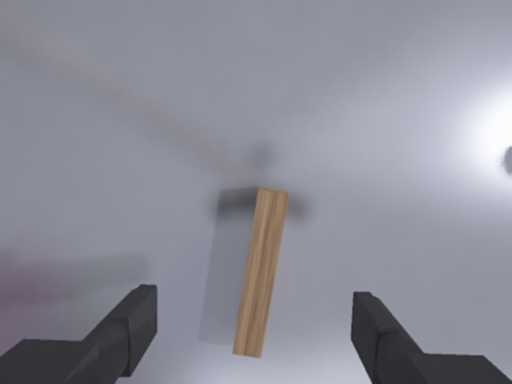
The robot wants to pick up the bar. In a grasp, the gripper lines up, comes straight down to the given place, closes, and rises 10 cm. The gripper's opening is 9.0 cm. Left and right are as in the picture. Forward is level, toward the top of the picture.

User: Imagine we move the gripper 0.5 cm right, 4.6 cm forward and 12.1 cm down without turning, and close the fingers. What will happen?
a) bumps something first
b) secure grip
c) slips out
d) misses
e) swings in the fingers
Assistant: b

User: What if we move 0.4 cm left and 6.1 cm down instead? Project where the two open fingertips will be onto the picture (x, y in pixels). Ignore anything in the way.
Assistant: [180, 266] and [320, 271]

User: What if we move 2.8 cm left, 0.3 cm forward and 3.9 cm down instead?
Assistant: [130, 273] and [284, 278]
